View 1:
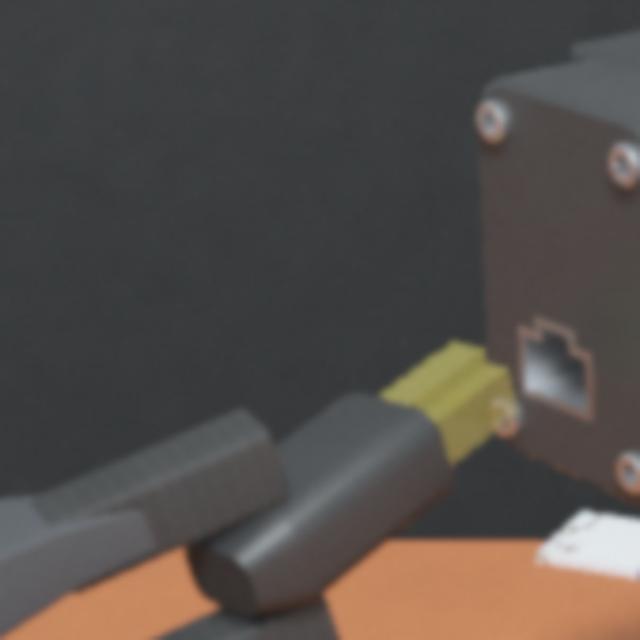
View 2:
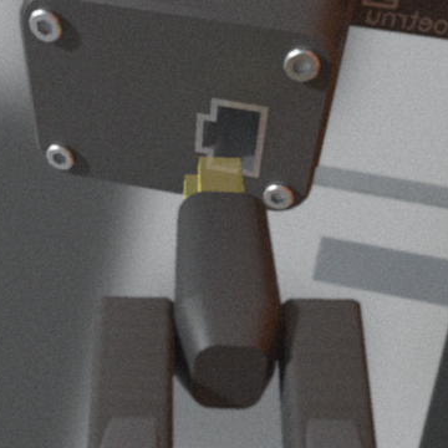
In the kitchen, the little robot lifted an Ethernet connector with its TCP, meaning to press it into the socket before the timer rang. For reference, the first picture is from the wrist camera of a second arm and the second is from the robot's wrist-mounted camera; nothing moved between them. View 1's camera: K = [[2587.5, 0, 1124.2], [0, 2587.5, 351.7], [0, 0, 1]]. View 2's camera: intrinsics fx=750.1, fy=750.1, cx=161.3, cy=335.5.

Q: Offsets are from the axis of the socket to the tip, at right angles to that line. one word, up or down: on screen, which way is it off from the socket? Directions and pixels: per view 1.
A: up
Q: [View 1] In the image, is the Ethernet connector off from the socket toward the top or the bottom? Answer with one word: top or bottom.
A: top
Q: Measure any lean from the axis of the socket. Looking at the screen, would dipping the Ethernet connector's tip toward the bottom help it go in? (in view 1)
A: Yes
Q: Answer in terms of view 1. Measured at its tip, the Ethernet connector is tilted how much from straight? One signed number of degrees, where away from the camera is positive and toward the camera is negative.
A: +4.4°
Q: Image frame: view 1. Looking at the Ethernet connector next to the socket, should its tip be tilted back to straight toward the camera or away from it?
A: Its tip should be tilted back toward the camera.
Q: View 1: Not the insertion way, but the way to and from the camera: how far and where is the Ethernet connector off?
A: 2 mm too far from the camera
